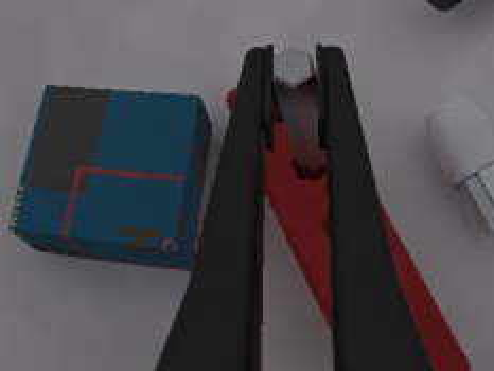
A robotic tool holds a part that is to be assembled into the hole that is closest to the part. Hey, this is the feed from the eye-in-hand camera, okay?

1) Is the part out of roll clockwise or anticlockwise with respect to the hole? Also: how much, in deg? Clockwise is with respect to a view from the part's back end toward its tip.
Clockwise, 24 degrees

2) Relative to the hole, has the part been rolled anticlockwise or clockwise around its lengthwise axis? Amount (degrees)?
Clockwise, 24 degrees

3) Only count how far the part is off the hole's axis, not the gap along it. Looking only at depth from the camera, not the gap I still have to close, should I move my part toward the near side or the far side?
Toward the near side.

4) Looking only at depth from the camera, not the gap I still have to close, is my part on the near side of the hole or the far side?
It's on the far side.

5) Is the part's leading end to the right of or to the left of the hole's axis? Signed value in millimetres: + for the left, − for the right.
-1.1

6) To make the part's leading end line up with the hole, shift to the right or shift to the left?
Left

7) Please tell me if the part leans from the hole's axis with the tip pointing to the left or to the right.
Right

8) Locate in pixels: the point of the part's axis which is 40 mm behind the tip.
(292, 70)

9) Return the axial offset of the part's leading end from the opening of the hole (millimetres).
3.1 mm

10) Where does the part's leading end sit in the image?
(313, 153)

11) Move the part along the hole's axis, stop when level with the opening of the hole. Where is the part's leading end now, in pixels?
(314, 158)

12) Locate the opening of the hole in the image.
(310, 164)

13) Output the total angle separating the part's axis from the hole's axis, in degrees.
4 degrees
